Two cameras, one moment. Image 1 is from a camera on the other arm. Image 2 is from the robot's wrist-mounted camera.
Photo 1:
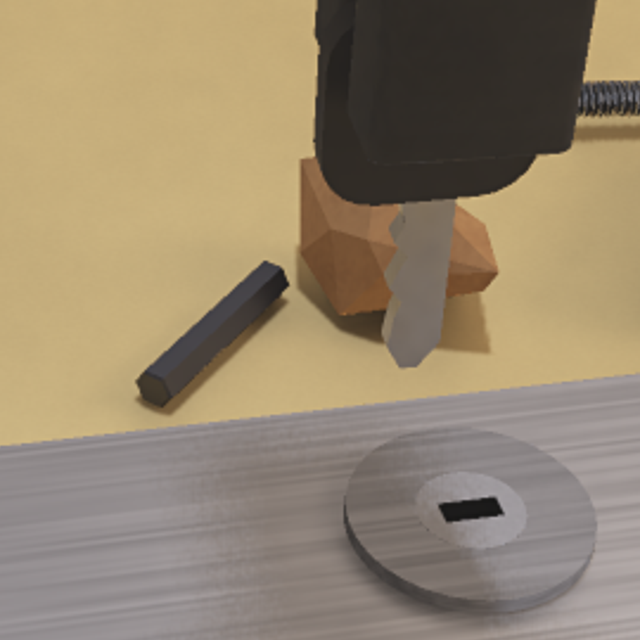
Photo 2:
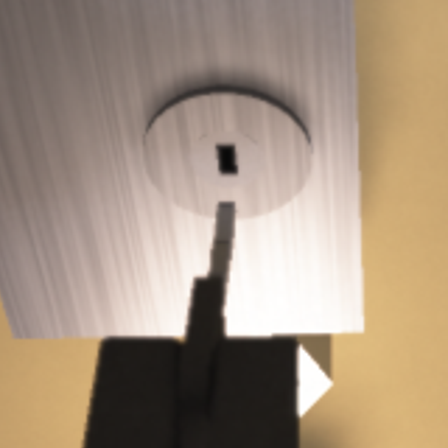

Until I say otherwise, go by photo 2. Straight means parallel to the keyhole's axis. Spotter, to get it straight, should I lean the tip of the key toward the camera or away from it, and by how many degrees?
Toward the camera, 2°
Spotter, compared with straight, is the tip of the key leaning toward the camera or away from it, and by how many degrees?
Away from the camera, 2°
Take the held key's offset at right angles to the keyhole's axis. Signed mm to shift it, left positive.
1 mm
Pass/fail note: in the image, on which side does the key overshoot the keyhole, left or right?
Right
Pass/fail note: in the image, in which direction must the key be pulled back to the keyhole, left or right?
Left
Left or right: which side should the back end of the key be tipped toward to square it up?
Right
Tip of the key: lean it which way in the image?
Left
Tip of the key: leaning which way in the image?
Right
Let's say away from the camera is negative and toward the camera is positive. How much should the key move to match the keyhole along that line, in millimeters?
-9 mm
